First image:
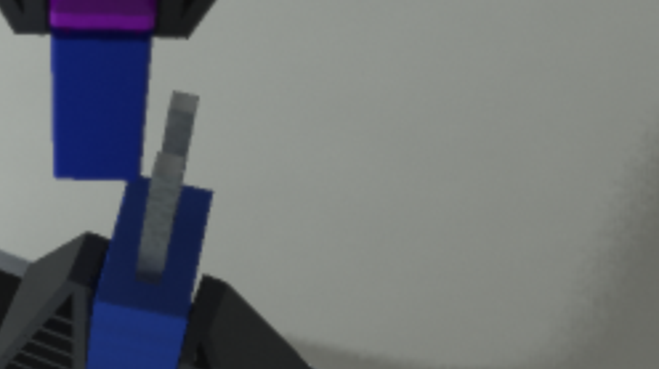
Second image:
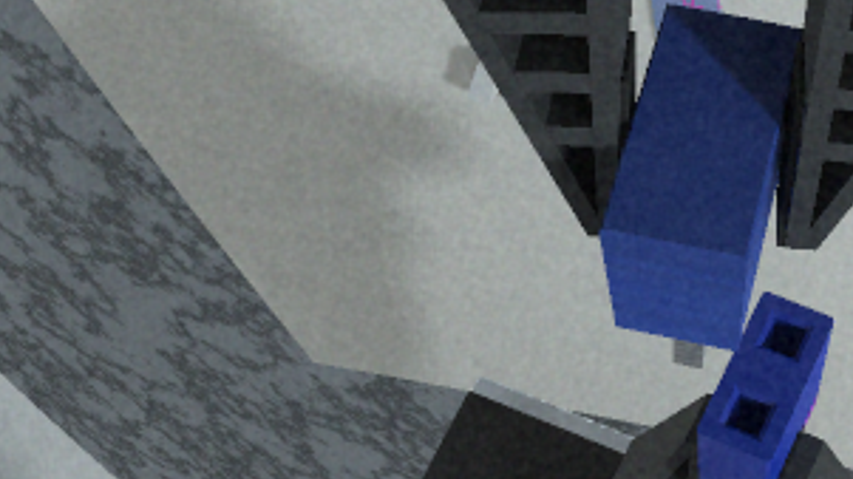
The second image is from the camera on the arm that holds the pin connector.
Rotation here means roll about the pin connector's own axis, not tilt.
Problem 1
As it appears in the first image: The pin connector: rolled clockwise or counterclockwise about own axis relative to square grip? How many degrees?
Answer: counterclockwise, 10°
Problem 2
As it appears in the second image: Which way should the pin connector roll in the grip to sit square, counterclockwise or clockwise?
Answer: counterclockwise
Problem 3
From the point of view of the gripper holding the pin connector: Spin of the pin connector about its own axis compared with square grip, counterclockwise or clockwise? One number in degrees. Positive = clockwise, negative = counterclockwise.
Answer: +10
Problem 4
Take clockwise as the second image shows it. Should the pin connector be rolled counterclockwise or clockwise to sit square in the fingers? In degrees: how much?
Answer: counterclockwise, 10°
